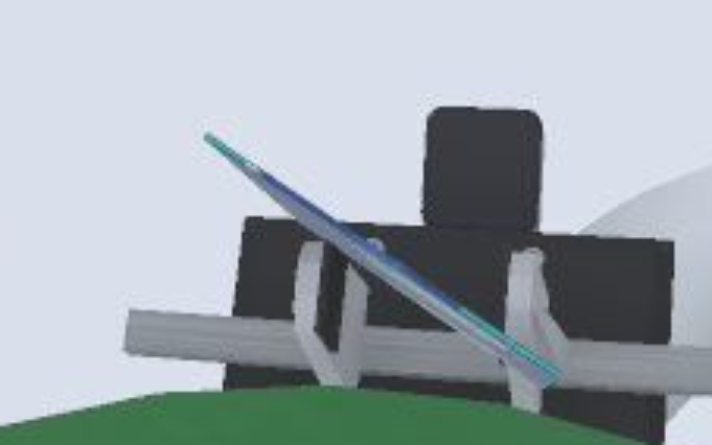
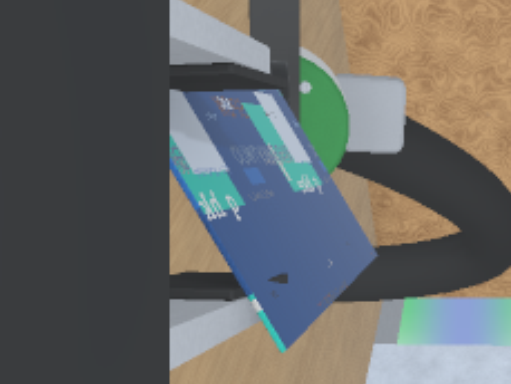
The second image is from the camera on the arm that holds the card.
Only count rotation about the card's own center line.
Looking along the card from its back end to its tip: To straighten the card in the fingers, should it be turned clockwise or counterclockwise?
Clockwise
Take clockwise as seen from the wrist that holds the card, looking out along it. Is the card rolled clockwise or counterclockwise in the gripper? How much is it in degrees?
30 degrees counterclockwise
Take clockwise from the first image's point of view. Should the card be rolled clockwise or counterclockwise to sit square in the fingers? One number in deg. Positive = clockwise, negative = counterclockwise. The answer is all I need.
-30
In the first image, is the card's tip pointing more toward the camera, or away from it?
Toward
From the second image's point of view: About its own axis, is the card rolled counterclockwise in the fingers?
Yes
